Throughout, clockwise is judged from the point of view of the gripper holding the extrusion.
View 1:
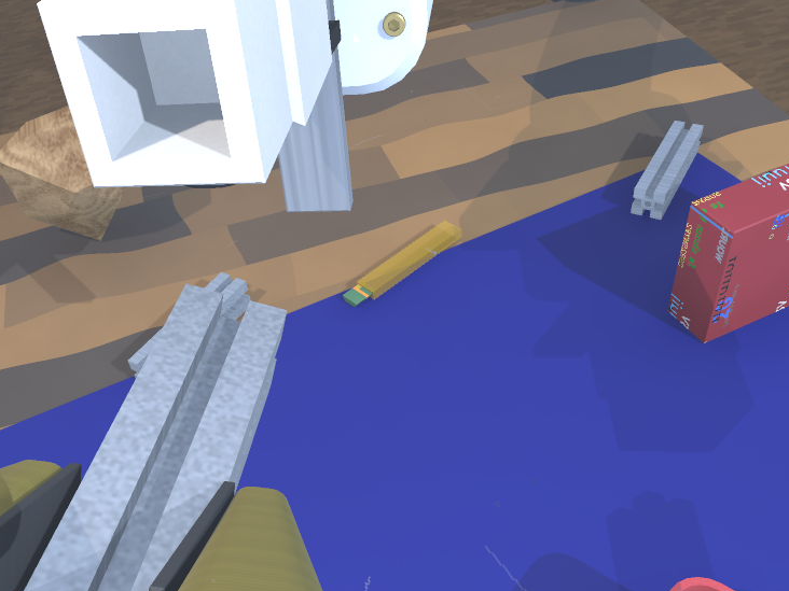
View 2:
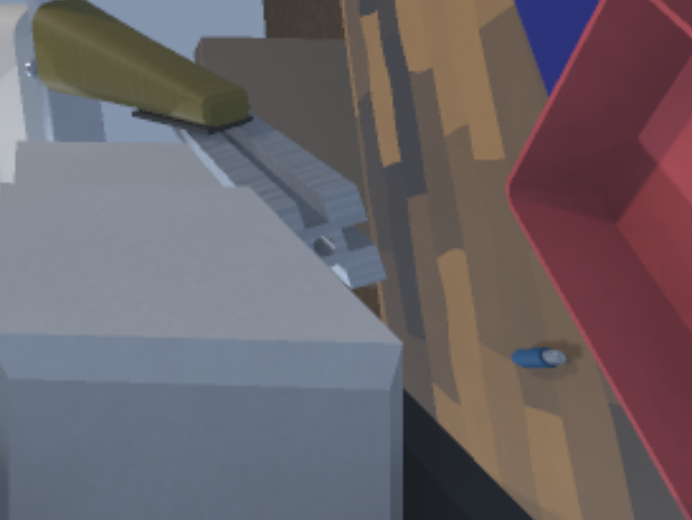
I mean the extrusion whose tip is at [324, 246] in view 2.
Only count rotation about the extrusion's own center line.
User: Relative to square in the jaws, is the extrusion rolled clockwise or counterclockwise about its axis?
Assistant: Clockwise
